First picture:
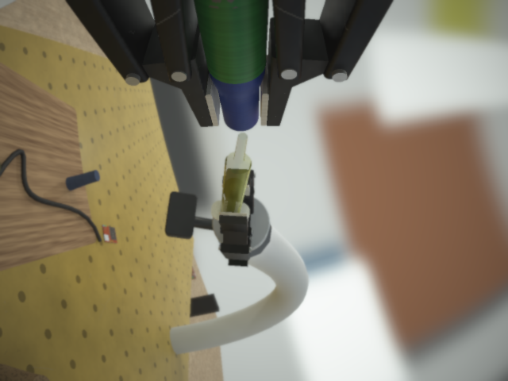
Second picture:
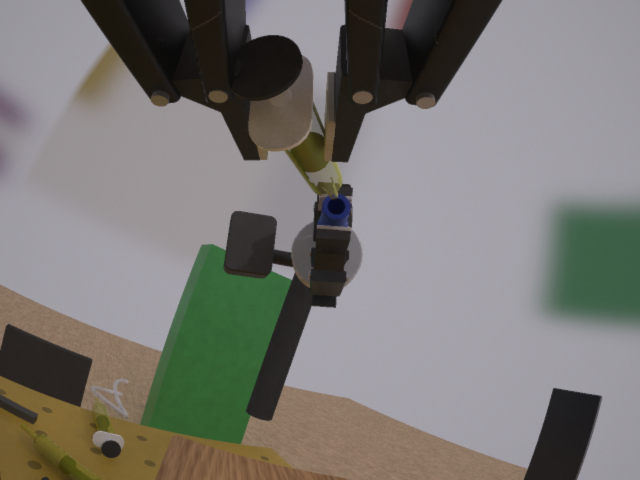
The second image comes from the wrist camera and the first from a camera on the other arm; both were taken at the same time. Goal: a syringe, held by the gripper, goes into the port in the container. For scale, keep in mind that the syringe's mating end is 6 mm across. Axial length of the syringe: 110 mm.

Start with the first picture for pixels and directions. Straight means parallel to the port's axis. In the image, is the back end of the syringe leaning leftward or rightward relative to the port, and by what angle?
Leftward, 9°
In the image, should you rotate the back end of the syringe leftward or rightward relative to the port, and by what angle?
Rightward, 9°
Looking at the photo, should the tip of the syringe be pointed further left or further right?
It should be pointed further left.
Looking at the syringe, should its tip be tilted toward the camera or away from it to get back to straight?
toward
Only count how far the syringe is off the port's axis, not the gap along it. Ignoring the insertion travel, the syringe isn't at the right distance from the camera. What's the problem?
It's too close to the camera.
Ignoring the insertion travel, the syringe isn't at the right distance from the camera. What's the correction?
Move it farther from the camera.
